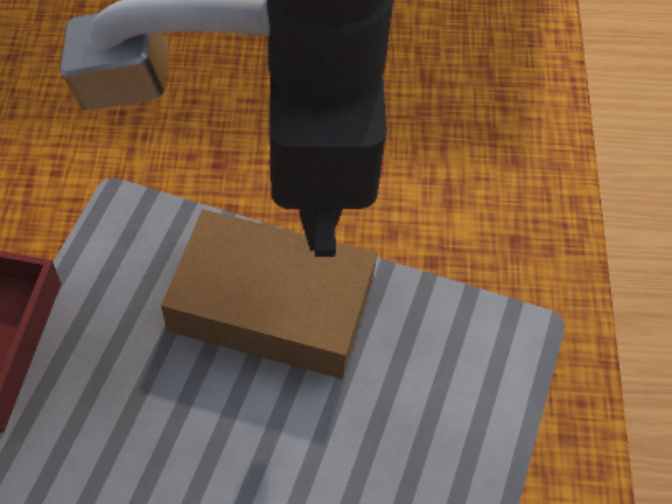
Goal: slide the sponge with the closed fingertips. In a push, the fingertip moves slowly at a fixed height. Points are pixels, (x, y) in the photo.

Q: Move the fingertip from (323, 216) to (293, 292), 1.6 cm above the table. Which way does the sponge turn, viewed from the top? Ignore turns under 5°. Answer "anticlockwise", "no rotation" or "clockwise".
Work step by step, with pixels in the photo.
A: In the photo, it goes mostly down.
The center of mass is at (270, 292).
The push's line passes right of the center of mass.
Pushing down, right of the center of mass, turns it clockwise.
Answer: clockwise
